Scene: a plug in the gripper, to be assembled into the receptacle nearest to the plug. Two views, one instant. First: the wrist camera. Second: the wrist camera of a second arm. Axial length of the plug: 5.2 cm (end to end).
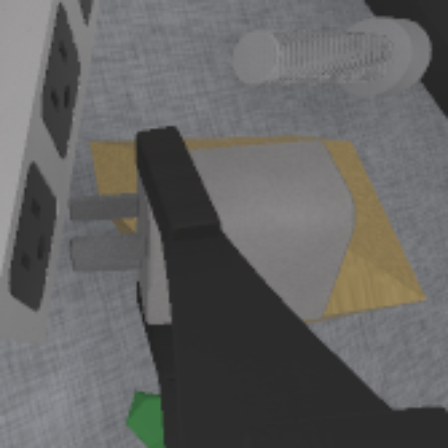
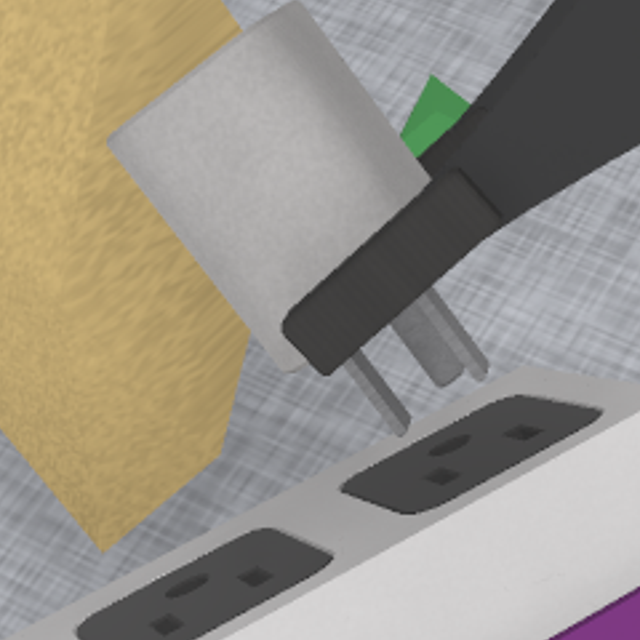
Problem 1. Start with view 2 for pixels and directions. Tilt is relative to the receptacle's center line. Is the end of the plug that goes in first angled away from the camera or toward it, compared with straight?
toward

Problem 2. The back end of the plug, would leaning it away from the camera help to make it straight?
No

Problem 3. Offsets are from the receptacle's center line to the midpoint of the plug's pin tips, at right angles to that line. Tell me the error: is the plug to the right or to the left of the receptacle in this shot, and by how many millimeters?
To the right, 0.9 millimeters

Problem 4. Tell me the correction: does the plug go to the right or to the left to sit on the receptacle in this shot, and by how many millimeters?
To the left, 0.9 millimeters

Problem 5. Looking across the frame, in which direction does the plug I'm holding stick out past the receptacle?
To the right.

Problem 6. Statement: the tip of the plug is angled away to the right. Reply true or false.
true

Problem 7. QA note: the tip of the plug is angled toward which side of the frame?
Right

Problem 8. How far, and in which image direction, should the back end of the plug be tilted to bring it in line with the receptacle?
13.8° to the right
